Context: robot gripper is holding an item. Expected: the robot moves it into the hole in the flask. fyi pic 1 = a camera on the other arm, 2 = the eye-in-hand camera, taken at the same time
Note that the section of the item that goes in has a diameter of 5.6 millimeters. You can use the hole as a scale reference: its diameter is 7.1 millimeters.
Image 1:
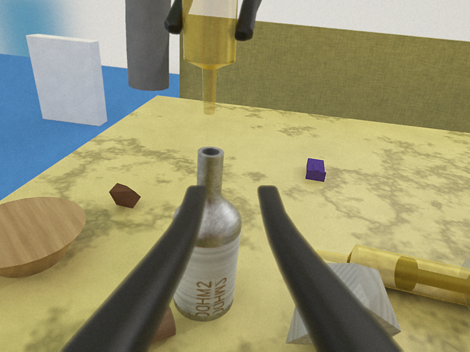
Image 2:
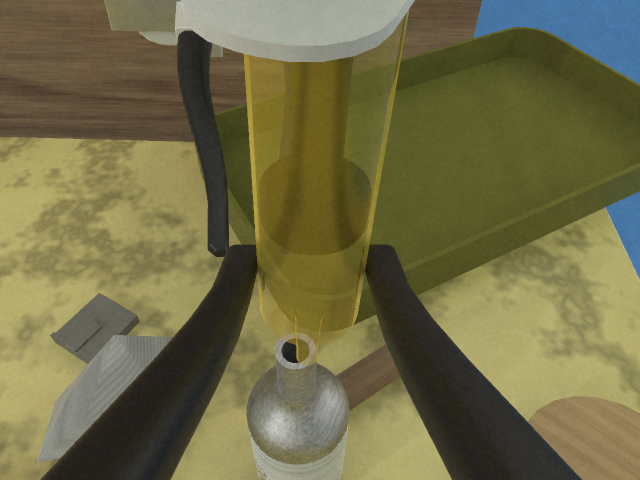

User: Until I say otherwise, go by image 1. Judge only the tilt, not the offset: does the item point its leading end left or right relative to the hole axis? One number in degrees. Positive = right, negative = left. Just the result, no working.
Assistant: 2
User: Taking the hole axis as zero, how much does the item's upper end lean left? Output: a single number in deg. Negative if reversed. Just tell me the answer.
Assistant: 2
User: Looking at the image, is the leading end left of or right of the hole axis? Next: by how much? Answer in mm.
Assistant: 1.5 mm left
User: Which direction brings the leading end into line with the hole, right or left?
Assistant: Right
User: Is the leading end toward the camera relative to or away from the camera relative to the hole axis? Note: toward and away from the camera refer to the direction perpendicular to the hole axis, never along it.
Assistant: Away
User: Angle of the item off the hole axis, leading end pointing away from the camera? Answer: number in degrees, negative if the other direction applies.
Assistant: 0
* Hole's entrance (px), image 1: (210, 151)
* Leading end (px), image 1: (209, 113)
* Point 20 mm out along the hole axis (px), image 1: (213, 101)
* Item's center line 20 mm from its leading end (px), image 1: (209, 60)
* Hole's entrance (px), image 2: (295, 350)
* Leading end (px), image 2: (306, 357)
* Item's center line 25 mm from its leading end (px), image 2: (310, 289)
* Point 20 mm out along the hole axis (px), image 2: (293, 304)
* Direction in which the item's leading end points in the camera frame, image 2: [-0.04, 0.68, 0.73]
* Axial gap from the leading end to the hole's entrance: 12.6 mm
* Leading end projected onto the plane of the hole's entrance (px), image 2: (307, 383)
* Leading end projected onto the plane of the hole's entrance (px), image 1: (207, 142)
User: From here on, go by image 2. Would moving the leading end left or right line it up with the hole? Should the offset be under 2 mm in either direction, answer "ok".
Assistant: Left
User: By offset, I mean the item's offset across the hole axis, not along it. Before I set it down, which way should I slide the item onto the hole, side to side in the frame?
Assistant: Left
